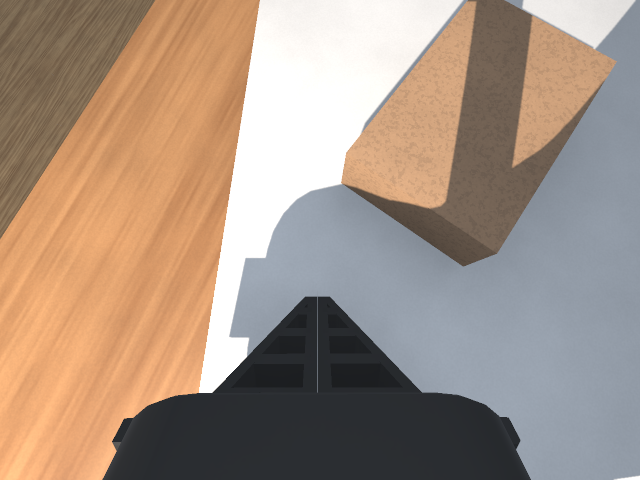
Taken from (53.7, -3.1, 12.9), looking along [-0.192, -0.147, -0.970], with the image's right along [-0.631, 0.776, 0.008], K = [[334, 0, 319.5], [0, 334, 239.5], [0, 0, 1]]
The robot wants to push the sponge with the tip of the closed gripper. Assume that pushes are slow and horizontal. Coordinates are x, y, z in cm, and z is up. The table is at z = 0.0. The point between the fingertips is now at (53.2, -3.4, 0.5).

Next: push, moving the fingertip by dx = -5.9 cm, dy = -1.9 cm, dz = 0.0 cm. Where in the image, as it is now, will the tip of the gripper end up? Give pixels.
(373, 162)

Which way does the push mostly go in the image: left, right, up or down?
up

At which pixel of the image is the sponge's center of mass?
(471, 125)

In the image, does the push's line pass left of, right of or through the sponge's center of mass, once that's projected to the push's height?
Left of it

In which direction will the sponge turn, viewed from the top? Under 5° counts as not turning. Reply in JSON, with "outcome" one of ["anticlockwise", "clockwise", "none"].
{"outcome": "clockwise"}

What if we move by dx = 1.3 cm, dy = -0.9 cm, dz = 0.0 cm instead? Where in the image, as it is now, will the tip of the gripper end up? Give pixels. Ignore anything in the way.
(276, 319)
